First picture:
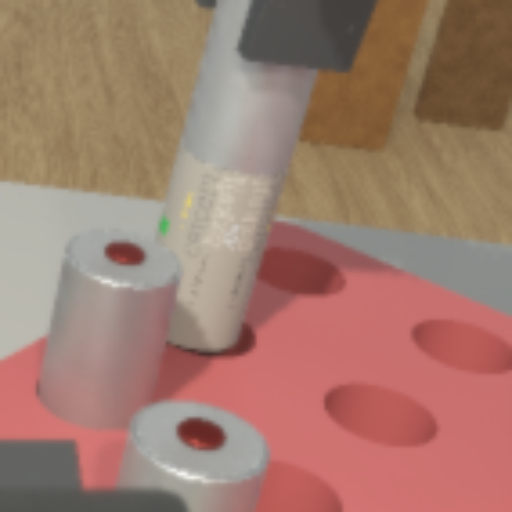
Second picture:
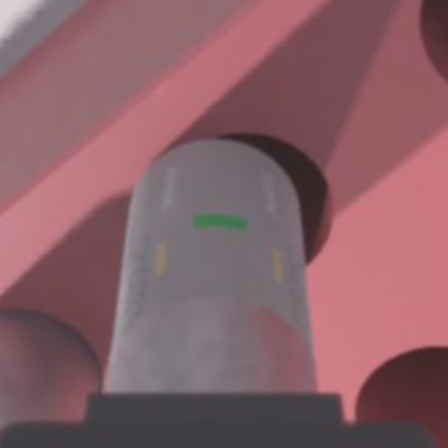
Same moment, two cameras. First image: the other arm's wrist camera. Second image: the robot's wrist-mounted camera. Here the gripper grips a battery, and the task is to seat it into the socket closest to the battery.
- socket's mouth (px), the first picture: (203, 329)
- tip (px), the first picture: (186, 326)
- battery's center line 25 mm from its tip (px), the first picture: (218, 212)
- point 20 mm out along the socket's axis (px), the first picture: (225, 240)
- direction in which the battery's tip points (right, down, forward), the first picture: [-0.17, 0.86, 0.48]
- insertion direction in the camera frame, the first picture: [-0.13, 0.84, 0.53]
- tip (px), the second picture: (214, 216)
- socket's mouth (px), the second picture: (246, 212)
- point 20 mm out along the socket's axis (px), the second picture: (239, 300)
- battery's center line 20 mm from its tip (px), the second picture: (213, 299)
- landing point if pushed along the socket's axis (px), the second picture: (215, 213)
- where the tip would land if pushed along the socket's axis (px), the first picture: (185, 329)

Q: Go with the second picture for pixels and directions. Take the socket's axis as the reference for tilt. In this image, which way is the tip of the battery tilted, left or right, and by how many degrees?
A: Left, 3 degrees

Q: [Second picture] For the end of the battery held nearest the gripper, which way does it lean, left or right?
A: right

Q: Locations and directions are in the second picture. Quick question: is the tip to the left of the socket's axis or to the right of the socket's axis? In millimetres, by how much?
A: 3.8 mm left

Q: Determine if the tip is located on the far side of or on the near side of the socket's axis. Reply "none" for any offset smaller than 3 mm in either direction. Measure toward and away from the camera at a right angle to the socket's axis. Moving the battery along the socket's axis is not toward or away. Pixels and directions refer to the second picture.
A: none

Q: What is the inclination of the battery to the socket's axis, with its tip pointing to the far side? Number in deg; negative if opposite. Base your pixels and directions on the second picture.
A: +3

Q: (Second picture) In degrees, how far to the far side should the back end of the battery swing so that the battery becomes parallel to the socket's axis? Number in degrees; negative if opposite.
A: +3

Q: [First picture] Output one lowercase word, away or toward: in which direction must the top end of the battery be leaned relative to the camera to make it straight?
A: toward
